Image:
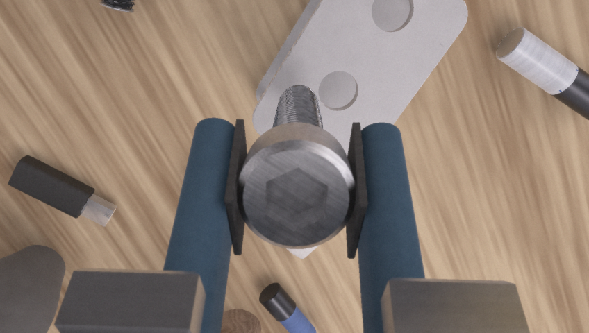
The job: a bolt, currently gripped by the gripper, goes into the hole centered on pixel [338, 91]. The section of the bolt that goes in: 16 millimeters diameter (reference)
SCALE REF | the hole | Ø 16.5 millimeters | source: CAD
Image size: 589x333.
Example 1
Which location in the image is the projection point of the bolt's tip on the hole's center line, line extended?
[342, 97]
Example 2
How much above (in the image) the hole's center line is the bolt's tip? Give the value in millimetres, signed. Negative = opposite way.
-2.7
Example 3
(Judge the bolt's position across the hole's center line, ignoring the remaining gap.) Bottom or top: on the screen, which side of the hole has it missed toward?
bottom
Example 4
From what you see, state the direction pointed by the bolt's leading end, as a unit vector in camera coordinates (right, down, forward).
[0.02, -0.35, 0.93]
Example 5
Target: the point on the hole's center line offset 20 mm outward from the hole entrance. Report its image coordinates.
[345, 101]
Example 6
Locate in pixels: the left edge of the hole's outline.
[318, 91]
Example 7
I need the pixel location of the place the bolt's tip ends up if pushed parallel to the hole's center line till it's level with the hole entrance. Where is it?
[297, 98]
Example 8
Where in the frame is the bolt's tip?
[298, 104]
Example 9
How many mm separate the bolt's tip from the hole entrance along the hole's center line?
Can't tell exactly when looking along the axis: roughly 6 to 26 mm. A side view would settle it.
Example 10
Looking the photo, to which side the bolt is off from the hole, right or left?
Left
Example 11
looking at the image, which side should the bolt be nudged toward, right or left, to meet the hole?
right
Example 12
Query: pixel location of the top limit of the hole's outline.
[339, 70]
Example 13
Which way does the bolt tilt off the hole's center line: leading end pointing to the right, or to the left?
Right
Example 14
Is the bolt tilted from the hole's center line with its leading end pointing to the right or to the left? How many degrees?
Right, 3°
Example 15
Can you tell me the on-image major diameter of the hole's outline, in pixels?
41 px
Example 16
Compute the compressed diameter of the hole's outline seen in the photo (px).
39 px
